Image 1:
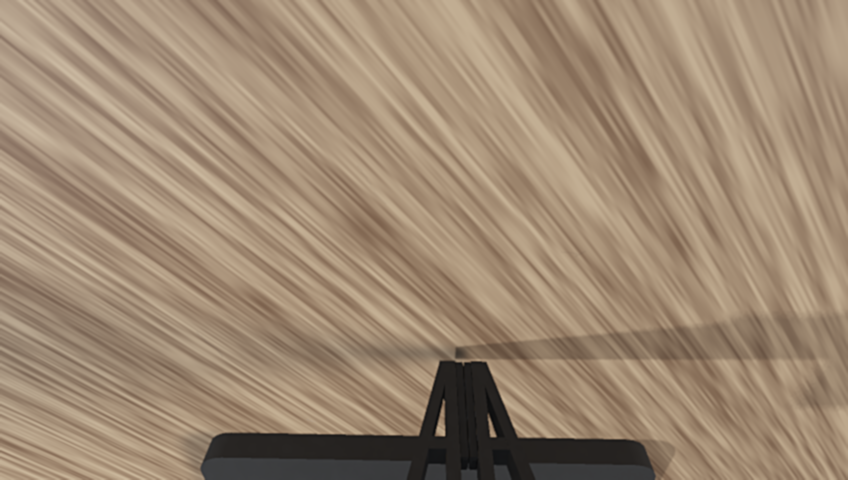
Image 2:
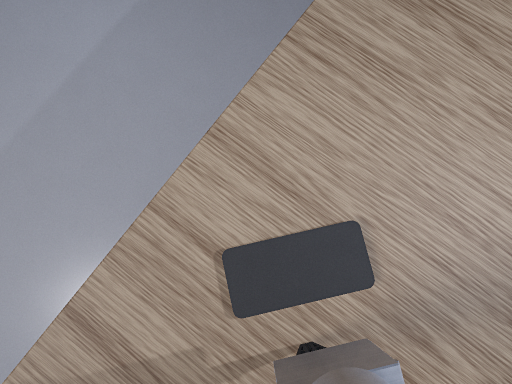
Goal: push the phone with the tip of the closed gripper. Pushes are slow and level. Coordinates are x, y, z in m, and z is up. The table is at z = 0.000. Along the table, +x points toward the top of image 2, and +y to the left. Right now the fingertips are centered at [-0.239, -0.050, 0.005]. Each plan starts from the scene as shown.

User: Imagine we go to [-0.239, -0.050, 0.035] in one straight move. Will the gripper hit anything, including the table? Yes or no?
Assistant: No

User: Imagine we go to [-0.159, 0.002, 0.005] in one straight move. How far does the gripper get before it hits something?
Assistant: About 0.042 m

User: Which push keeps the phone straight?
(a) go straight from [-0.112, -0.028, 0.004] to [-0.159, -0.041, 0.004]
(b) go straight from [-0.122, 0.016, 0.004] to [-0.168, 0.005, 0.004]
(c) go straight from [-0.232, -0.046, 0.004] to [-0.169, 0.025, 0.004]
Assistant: (a)

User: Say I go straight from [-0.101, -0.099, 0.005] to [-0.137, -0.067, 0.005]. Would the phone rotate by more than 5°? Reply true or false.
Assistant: true

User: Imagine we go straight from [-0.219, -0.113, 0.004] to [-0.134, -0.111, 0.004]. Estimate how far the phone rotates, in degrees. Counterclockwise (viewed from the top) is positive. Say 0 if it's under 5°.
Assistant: 28

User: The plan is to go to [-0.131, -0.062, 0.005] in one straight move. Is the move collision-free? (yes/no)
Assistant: no

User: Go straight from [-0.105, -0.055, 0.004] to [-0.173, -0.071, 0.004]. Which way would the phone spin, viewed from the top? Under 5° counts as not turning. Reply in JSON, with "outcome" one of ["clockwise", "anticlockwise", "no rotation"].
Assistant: {"outcome": "clockwise"}
